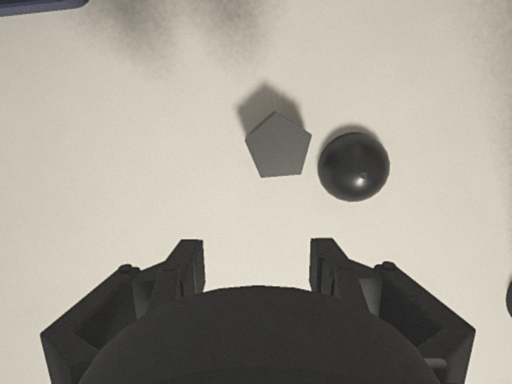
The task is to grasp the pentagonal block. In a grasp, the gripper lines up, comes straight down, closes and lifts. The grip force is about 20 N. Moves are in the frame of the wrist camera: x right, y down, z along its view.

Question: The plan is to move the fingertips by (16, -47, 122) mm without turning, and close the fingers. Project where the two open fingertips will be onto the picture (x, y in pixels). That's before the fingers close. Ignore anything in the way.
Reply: (247, 171) and (304, 170)

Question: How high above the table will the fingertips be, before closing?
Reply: 12 mm

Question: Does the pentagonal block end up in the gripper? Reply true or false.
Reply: true

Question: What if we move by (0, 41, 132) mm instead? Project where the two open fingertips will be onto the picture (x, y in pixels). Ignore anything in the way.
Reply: (229, 276) and (283, 276)

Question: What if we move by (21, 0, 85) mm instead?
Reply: (254, 235) and (319, 234)

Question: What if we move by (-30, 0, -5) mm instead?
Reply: (133, 263) and (241, 262)

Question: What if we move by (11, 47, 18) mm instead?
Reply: (232, 348) and (325, 347)

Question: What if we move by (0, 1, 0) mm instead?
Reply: (204, 262) and (309, 261)

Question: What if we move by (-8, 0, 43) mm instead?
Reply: (202, 245) and (282, 244)

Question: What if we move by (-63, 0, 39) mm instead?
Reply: (103, 246) and (185, 245)
